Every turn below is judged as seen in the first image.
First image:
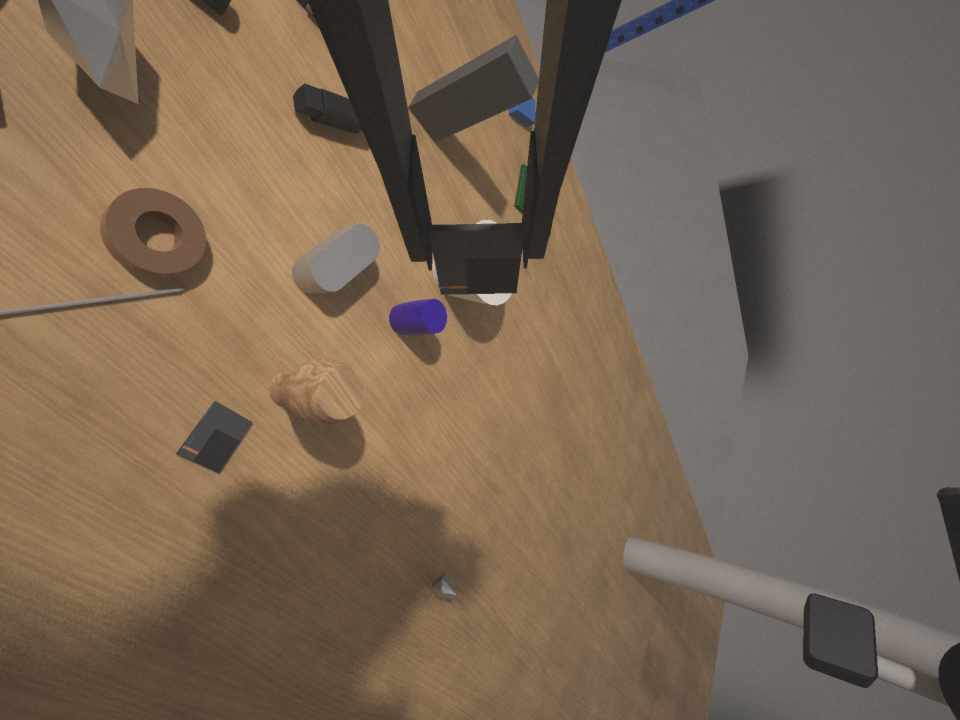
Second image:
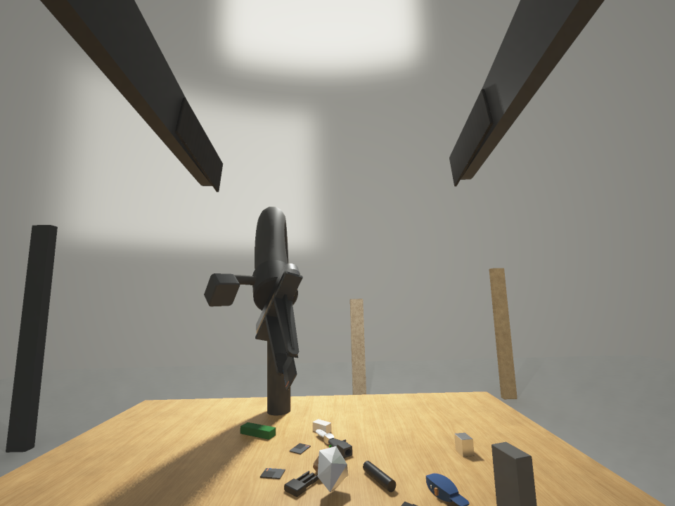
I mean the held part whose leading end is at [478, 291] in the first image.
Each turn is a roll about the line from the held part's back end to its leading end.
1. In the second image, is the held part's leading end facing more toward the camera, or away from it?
toward
